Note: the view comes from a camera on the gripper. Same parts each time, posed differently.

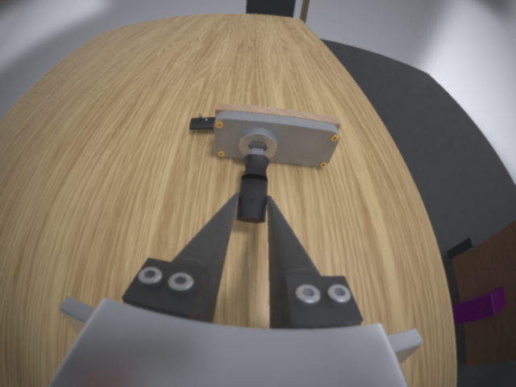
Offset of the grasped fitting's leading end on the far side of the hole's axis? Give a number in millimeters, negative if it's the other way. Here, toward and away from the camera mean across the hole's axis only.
0.0
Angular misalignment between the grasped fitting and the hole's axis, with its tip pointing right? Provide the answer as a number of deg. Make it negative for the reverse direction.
0
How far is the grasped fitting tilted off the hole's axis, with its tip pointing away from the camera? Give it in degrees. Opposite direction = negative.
0
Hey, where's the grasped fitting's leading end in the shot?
x=257, y=154

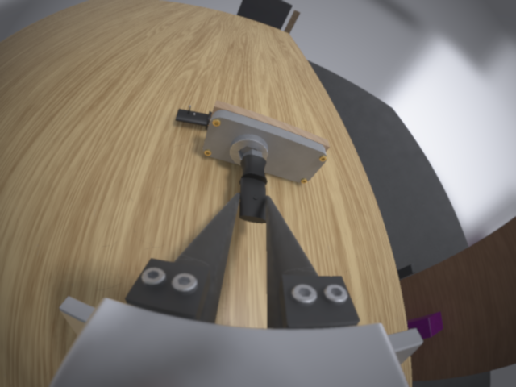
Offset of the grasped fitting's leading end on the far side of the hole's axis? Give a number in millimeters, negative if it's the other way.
+0.1
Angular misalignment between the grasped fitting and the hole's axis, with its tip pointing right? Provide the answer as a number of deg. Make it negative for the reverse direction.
-3
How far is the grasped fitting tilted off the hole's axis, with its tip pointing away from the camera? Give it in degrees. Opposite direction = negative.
+1
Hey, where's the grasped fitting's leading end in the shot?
x=253, y=156

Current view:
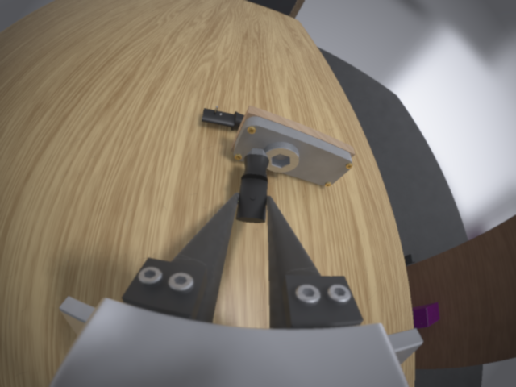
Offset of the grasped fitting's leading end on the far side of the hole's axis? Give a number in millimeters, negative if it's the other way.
-7.4
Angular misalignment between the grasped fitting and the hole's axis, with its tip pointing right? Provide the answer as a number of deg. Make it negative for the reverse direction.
+1
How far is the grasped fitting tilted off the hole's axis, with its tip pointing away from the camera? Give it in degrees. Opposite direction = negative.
+2
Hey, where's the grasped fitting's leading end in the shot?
x=257, y=154

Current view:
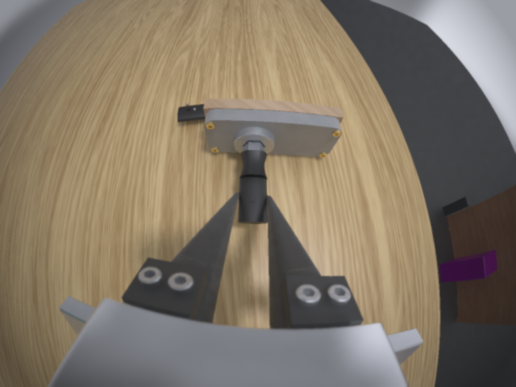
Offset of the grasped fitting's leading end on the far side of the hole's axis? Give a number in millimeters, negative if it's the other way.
0.0
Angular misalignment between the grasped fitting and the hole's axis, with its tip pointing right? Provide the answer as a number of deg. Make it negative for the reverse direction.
0
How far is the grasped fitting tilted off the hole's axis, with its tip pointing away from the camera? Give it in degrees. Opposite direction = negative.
0
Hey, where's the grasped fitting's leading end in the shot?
x=253, y=147
